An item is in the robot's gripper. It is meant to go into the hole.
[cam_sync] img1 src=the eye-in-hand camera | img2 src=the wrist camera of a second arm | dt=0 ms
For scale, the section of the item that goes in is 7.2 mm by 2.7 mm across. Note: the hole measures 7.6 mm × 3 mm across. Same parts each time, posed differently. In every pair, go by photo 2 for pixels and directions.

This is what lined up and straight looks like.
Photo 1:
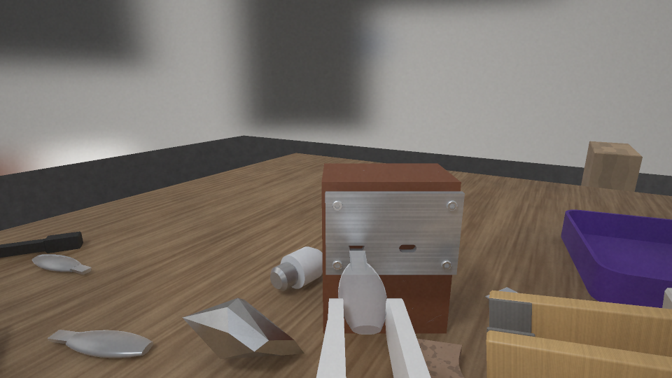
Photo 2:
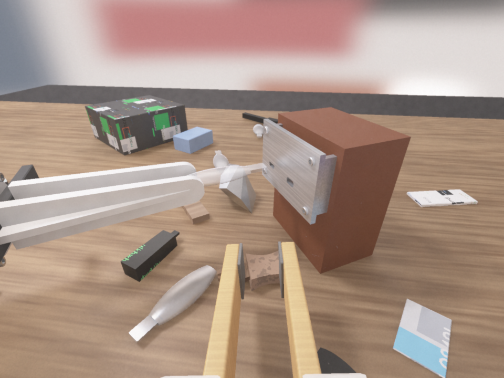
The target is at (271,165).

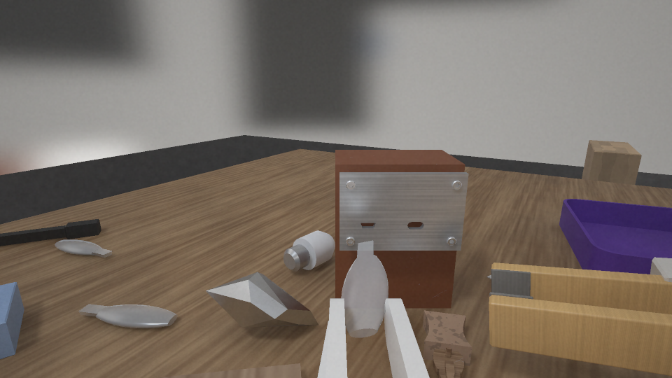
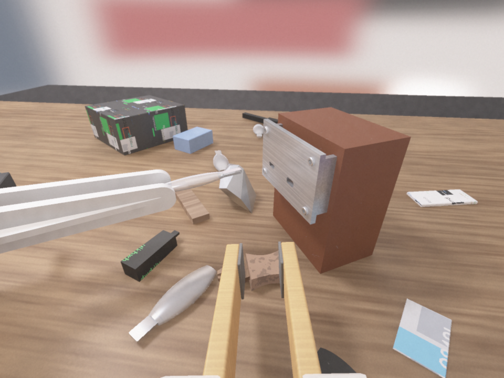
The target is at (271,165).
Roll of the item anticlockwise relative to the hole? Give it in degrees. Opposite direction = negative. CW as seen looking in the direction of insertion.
16

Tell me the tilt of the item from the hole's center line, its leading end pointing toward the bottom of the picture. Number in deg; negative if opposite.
-3

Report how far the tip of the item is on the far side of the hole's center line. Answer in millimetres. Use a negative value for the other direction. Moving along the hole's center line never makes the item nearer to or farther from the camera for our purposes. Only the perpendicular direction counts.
2.4

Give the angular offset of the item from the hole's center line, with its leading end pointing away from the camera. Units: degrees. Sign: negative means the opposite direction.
-8

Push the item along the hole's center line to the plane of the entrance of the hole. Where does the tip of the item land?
(270,164)

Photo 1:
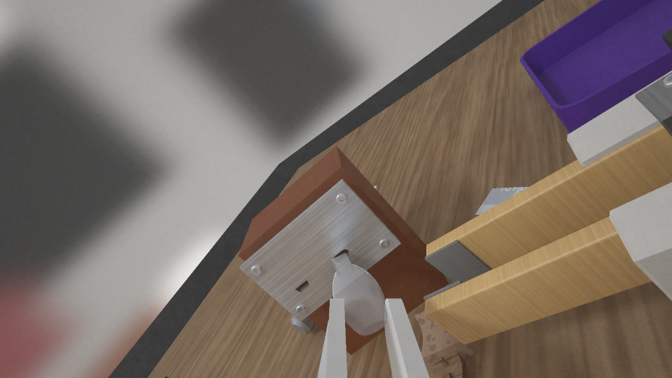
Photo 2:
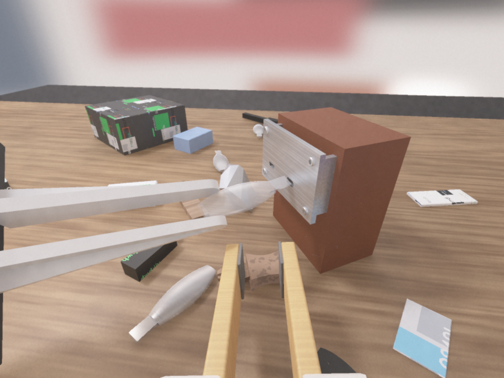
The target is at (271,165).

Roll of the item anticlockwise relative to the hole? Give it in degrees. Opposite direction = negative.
-19

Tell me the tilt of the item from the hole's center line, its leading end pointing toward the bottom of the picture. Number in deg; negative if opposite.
-6

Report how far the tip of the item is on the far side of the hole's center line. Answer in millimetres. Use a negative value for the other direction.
-19.6

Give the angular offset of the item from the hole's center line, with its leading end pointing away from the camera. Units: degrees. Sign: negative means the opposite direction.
9

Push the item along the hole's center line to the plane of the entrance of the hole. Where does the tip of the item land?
(288,180)

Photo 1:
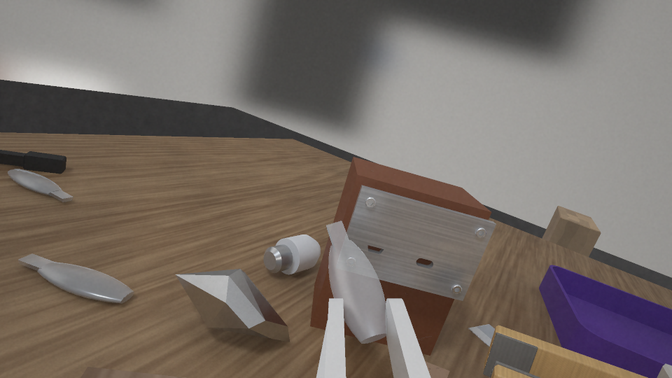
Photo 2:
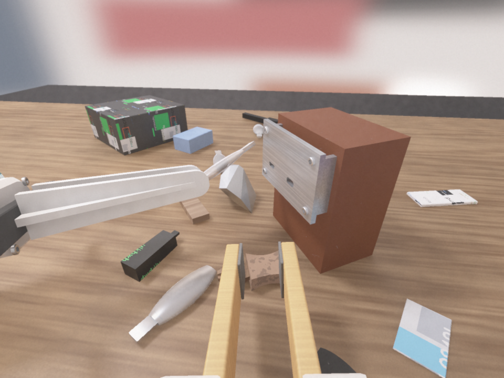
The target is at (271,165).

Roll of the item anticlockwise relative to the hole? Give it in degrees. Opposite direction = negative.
28

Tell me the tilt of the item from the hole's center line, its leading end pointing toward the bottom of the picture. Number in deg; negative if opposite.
-23

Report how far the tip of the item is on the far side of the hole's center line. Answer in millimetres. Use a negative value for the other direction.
15.9

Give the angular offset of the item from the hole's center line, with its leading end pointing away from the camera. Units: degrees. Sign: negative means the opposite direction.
11

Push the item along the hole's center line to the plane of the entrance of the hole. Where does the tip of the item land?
(258,142)
